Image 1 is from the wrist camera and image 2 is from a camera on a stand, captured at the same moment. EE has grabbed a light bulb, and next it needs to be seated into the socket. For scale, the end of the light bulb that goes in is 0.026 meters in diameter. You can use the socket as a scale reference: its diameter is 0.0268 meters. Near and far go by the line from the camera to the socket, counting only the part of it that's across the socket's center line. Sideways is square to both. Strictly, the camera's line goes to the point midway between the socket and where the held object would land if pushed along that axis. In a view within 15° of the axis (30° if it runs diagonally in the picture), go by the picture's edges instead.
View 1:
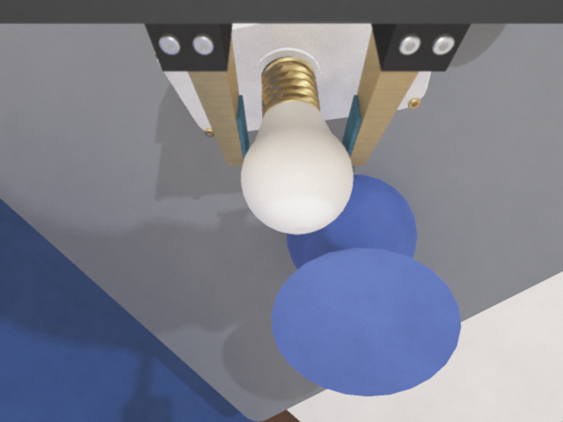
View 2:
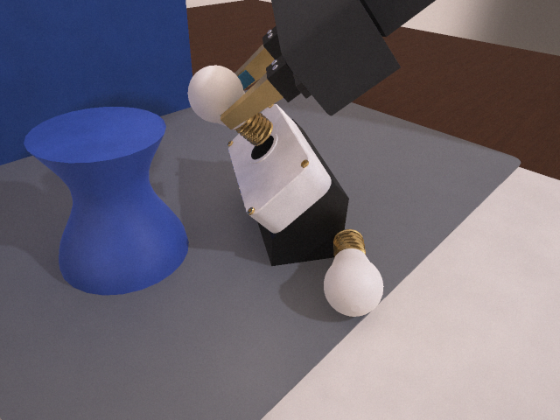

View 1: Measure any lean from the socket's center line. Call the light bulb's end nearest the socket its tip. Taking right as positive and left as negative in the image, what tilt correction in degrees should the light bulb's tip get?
3°
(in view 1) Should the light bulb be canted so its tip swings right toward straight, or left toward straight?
Right
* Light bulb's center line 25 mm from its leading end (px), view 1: (291, 121)
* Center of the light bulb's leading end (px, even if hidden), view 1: (288, 78)
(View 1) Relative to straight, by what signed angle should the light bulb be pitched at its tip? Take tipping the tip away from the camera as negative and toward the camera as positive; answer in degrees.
-2°
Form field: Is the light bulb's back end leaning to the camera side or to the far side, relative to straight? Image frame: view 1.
The back end leans 2° to the far side.
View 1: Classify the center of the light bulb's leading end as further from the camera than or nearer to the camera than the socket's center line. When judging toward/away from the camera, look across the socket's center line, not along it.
Nearer
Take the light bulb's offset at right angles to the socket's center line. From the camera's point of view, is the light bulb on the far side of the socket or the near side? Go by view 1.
The near side
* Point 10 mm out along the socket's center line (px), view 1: (287, 94)
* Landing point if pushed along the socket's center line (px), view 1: (288, 63)
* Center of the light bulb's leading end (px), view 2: (262, 134)
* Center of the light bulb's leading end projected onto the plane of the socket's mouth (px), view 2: (270, 141)
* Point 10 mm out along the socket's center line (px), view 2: (254, 140)
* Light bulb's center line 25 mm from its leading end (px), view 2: (242, 116)
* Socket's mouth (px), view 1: (287, 79)
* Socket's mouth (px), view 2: (262, 147)
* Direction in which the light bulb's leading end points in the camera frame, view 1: [-0.05, -0.91, 0.42]
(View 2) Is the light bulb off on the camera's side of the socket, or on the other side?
the camera's side
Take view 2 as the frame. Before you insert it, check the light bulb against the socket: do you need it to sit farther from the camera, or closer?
Farther
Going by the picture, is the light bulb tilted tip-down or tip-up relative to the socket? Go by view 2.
tip-up
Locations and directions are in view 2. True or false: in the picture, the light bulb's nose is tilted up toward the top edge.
True
